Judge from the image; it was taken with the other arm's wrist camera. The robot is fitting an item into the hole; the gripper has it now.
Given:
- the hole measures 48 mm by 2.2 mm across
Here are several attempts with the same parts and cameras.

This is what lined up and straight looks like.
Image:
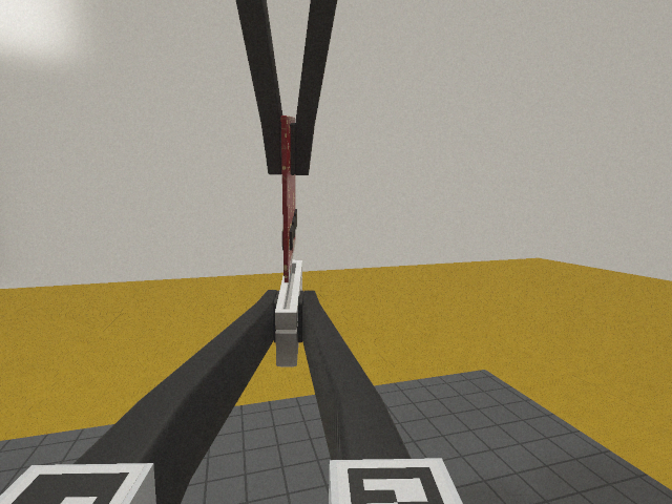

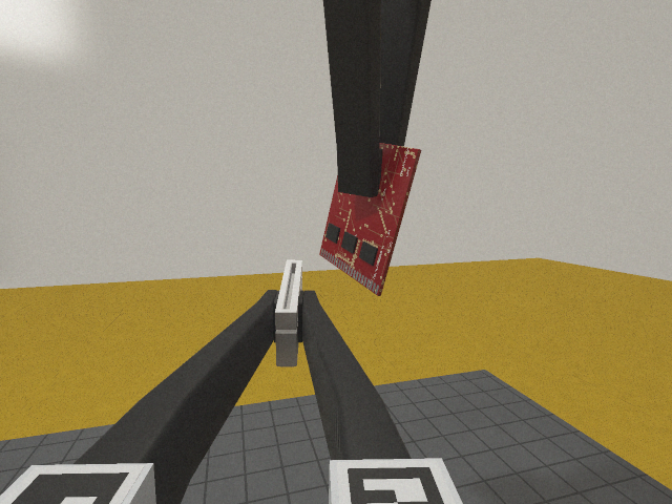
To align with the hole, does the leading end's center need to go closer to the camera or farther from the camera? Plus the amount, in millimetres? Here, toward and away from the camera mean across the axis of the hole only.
5 mm closer

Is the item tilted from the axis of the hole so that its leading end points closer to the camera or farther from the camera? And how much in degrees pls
4.1° closer

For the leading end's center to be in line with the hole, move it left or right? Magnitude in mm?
24 mm left

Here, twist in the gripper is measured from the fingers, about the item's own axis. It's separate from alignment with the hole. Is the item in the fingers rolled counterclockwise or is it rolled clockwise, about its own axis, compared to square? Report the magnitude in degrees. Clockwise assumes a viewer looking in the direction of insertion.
21.0° clockwise

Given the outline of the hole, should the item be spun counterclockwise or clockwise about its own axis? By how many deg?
28.3° clockwise
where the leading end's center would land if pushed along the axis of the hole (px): (346, 278)
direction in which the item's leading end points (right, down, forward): [-0.23, 0.94, 0.24]

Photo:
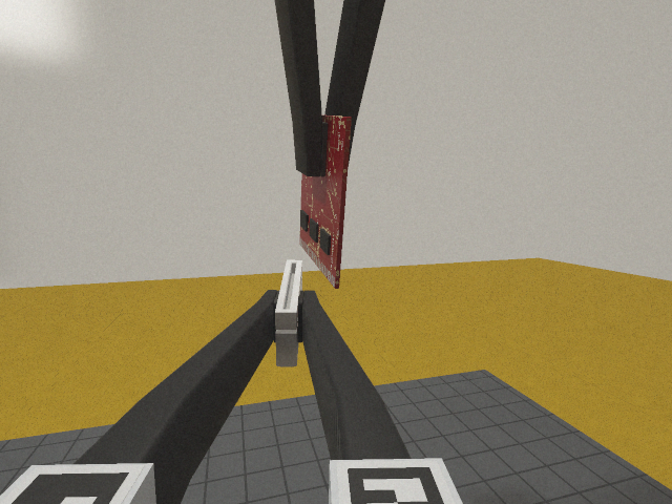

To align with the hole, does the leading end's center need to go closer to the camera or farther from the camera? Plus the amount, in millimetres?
6 mm farther

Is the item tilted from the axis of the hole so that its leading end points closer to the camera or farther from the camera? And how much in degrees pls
1.0° farther

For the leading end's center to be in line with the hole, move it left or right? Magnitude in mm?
11 mm left

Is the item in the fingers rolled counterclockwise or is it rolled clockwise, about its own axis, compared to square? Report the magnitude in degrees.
0.0°

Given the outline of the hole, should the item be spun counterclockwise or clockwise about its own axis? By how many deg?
17.3° clockwise
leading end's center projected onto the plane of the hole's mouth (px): (316, 288)
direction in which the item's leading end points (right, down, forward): [-0.06, 0.94, 0.34]

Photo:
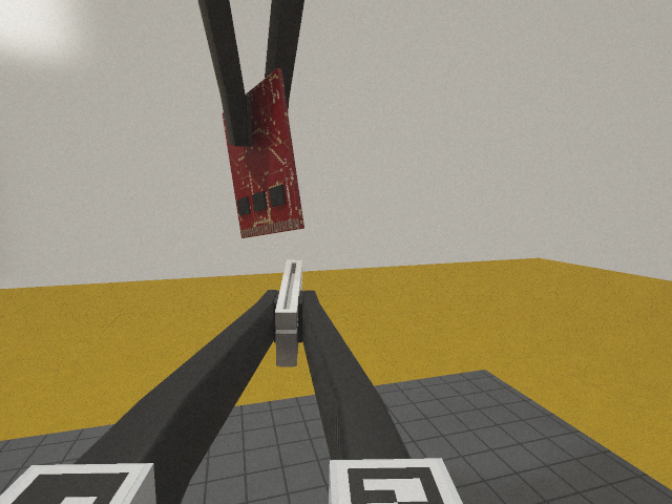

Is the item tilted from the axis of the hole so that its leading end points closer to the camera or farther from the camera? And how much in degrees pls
17.0° closer

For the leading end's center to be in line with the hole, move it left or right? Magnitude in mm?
8 mm right

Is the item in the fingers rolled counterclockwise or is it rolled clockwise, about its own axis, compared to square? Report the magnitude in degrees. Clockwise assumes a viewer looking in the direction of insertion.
16.9° counterclockwise

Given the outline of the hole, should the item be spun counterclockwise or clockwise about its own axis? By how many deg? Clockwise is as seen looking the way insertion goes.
38.2° clockwise
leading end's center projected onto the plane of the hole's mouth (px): (270, 282)
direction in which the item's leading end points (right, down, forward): [0.14, 0.99, 0.06]
